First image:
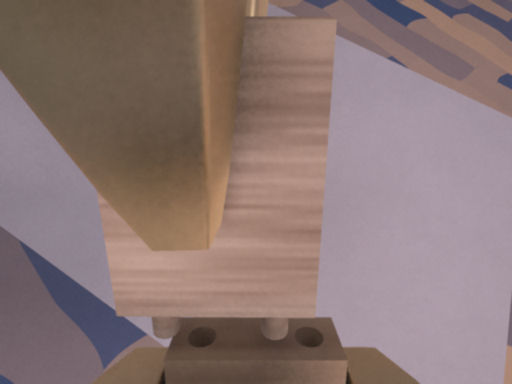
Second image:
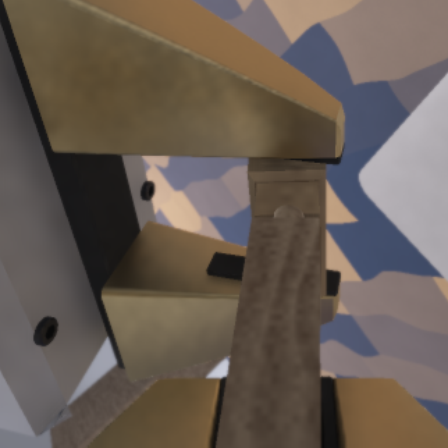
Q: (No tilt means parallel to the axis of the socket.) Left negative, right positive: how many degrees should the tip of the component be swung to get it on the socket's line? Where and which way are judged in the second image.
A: -3°
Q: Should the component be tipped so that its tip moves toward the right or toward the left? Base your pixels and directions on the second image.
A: Its tip should move toward the left.
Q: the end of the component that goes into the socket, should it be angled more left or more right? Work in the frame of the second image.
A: left
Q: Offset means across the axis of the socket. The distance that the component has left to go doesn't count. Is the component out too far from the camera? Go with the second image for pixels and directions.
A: No
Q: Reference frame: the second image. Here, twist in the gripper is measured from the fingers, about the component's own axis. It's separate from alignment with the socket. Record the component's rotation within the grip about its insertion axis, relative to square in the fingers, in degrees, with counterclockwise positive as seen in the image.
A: +3°
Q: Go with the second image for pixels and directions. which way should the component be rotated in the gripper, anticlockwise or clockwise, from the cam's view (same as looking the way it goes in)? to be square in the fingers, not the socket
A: clockwise
